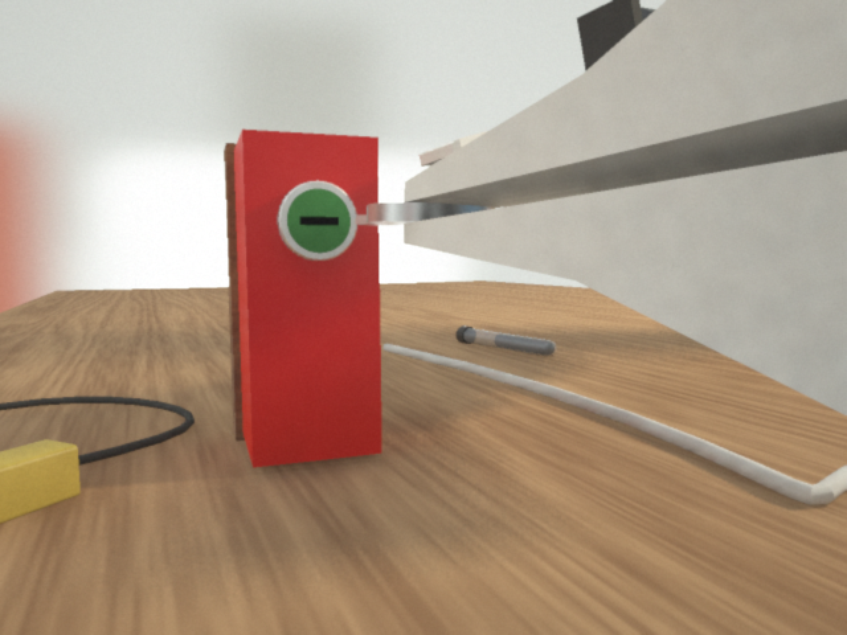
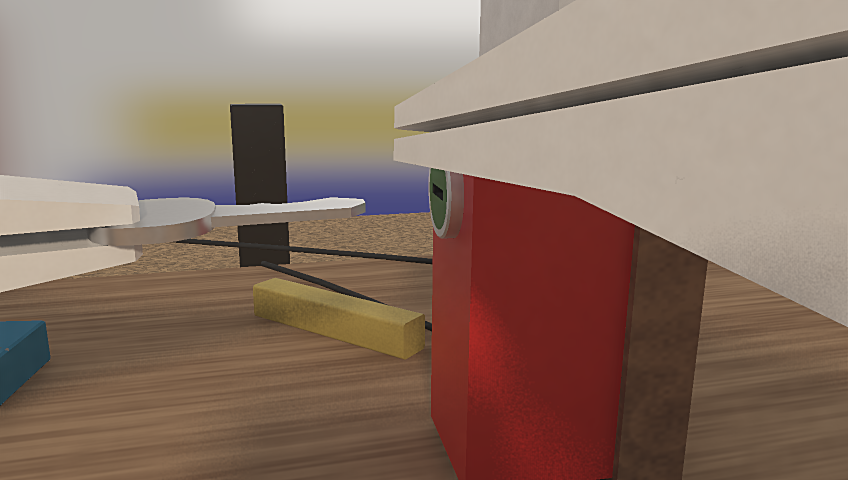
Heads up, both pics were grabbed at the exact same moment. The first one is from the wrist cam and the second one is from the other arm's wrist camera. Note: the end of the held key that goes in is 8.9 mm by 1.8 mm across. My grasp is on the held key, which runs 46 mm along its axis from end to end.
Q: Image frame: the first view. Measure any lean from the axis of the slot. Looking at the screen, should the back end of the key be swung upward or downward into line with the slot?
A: upward
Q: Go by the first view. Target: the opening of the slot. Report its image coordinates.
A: [319, 220]
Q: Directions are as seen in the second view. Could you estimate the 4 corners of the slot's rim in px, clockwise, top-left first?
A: [432, 182], [443, 190], [443, 201], [432, 192]
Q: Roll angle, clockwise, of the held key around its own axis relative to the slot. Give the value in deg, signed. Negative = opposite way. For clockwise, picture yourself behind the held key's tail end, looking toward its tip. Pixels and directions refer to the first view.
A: 2.1
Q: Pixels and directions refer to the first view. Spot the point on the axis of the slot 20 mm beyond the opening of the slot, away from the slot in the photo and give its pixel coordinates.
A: [337, 215]
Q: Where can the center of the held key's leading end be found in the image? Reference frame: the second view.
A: [364, 205]
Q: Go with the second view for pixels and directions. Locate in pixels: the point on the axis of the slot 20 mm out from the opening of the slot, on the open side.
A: [335, 194]
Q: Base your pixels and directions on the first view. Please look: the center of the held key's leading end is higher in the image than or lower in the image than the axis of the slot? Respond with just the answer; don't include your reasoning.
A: lower
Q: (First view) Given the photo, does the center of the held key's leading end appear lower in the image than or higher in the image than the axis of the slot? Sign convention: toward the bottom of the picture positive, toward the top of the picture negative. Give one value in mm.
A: 0.7
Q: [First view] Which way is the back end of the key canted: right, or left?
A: It's canted right.
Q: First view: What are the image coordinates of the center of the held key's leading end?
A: [368, 221]
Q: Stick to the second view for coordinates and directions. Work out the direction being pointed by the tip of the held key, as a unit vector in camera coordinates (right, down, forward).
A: [0.98, -0.08, 0.21]
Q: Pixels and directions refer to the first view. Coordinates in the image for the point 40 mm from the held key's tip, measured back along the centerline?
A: [441, 215]
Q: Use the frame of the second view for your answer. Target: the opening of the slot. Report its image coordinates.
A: [437, 191]
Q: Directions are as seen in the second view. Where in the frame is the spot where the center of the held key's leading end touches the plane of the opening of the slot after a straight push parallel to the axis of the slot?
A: [447, 202]
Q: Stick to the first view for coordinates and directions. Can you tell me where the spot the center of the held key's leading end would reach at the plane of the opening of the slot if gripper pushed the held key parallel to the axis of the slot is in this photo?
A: [351, 224]
